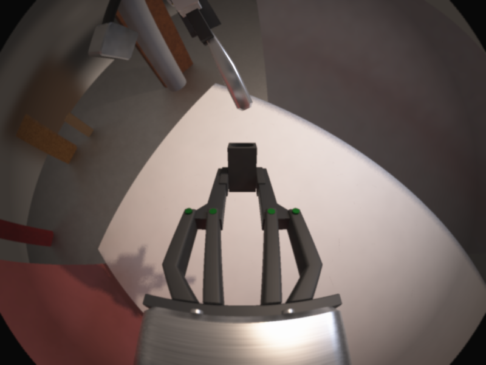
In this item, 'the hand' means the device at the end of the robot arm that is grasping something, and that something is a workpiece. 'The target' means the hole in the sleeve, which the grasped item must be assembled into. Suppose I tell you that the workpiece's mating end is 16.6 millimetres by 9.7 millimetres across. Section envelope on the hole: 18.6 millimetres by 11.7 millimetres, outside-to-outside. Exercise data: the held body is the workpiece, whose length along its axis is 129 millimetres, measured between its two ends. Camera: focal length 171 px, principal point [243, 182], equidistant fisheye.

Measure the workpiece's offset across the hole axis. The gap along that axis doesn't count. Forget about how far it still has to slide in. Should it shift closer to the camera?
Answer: Yes
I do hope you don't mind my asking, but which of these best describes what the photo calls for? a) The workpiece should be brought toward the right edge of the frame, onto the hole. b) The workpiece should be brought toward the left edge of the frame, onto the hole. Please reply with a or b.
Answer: b
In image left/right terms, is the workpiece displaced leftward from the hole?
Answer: No
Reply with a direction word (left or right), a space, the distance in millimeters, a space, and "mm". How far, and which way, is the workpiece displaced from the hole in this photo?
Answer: right 3.5 mm
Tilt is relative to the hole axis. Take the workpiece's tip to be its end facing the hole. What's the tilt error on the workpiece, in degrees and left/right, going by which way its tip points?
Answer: 25° right
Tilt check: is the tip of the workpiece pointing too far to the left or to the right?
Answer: right
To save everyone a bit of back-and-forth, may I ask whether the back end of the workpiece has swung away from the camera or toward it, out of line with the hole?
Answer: Toward
